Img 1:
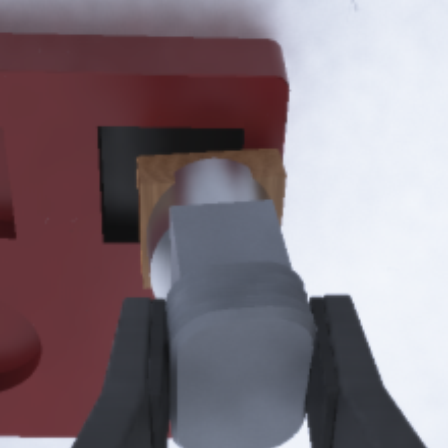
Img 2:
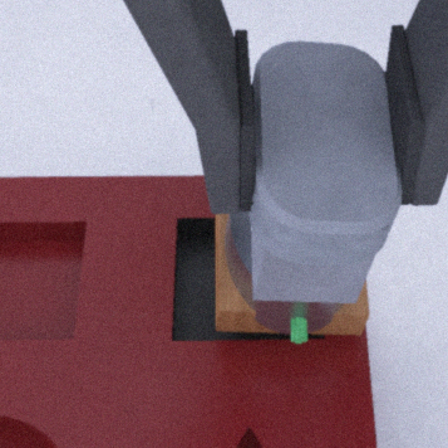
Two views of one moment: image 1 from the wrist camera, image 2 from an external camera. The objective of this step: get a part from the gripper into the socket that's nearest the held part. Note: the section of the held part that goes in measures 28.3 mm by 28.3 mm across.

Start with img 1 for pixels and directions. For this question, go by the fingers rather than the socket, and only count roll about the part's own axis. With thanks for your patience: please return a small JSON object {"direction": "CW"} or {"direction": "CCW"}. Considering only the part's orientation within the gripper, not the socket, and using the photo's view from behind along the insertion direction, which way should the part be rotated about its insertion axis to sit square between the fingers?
{"direction": "CCW"}
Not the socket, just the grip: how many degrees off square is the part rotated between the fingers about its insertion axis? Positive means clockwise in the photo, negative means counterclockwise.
2°
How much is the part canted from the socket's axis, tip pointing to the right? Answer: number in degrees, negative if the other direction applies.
-6
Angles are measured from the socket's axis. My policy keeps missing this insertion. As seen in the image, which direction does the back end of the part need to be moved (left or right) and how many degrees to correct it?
Left, 6 degrees
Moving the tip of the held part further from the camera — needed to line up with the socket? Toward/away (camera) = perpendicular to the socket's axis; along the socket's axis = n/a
No
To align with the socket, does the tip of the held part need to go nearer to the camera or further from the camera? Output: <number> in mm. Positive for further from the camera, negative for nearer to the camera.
-1
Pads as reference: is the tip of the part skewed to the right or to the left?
Left
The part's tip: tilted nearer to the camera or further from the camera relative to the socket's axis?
Nearer
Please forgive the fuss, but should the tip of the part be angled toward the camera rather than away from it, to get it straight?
No
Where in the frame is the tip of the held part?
[205, 203]
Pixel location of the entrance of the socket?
[170, 188]
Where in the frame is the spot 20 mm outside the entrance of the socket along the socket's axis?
[168, 246]
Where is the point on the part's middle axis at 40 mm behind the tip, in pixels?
[234, 351]
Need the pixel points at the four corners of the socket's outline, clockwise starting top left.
[97, 125], [244, 128], [237, 245], [102, 242]
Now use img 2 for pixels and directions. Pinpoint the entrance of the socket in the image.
[247, 276]
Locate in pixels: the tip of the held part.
[285, 271]
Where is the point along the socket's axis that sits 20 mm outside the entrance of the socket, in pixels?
[248, 216]
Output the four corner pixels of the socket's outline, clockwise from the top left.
[176, 218], [317, 216], [324, 339], [171, 341]
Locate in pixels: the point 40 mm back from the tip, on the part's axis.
[318, 158]
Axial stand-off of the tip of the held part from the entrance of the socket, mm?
3 mm
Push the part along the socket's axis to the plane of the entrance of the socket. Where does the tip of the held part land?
[284, 281]
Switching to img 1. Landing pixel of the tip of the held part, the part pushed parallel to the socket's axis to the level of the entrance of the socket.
[205, 194]
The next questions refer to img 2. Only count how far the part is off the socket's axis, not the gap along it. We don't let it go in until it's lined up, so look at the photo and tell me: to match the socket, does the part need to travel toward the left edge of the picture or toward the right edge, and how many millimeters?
Toward the left edge, 8 mm
